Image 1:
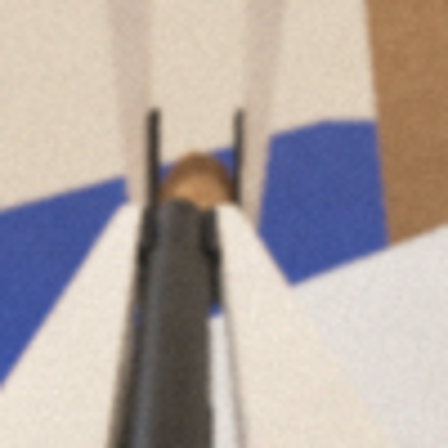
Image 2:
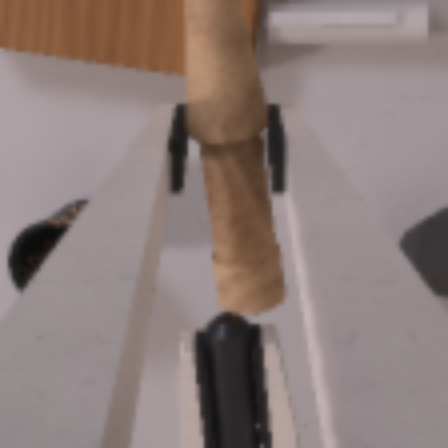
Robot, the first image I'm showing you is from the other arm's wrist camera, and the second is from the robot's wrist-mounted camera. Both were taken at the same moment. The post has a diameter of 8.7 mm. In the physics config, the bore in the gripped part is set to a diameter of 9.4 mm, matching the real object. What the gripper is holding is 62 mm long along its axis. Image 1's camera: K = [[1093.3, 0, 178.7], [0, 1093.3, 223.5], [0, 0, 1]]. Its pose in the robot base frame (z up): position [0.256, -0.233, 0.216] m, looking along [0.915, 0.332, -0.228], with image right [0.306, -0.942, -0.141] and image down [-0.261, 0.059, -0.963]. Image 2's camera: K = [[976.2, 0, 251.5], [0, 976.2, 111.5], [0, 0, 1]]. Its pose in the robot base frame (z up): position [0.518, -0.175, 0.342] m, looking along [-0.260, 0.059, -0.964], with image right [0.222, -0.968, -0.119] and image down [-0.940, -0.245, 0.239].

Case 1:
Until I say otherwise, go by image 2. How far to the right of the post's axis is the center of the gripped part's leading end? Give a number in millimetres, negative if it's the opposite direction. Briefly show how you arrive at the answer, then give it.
Leading end at (252, 298), post at (227, 318)
Gap along the axis ≈ 0.5 mm
Pushed straight on, it lands at (252, 301)
Its miss has a component of 26.4 px to the right
Scale that way ≈ 5.18 px/mm
Offset = 26.4 / 5.18 = 5.1 mm
=> 5.1
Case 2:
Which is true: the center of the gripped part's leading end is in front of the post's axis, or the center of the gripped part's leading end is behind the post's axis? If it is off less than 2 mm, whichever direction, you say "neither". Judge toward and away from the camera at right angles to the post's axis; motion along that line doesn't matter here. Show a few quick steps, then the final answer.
Image 2: leading end at (252, 298), post at (227, 318)
Image 1: leading end at (208, 252), post at (180, 218)
Let g be the gap along the axis, d the offset away from image 2's camera, and s the offset to the right in image 2
s ≈ 5.1 mm
In image 2 it looks 3.3 mm out along the axis: 0.89 g + 0.46 d - 0.01 s = 3.3
In image 1 it looks -5.7 mm out along the axis: 0.26 g - 0.96 d + 0.04 s = -5.7
Solving: g = 0.5 mm, d = 6.3 mm
=> behind
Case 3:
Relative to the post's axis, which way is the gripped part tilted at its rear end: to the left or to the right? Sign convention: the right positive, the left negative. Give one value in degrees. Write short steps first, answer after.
Leading end at (252, 298)
50 mm back along its center line: (218, 50)
If it were straight, that would be at (233, 49)
The difference has a component of 15.1 px to the left
At about 5.48 px/mm, that's 15.1 / 5.48 = 2.8 mm
Its rear end leans asin(2.8 / 50) = 3° that way, so its leading end points to the right
=> -3
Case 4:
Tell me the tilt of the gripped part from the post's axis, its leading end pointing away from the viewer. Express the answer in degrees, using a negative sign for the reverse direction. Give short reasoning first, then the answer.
If it were straight, the gripped part would be seen about 64° from end-on
It's seen about 64° from end-on
Its rear end leans 64 - 64 = 0°
=> 0
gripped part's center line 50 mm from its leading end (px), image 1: (194, 187)
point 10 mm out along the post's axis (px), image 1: (181, 204)
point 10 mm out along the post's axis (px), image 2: (223, 269)
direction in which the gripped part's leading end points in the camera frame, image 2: [0.12, 0.96, 0.26]
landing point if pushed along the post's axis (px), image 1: (208, 253)
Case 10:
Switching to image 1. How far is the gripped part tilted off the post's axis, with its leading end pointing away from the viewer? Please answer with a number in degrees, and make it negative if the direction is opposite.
0
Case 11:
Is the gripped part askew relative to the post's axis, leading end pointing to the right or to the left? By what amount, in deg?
right, 3°
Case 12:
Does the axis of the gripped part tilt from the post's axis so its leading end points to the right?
yes
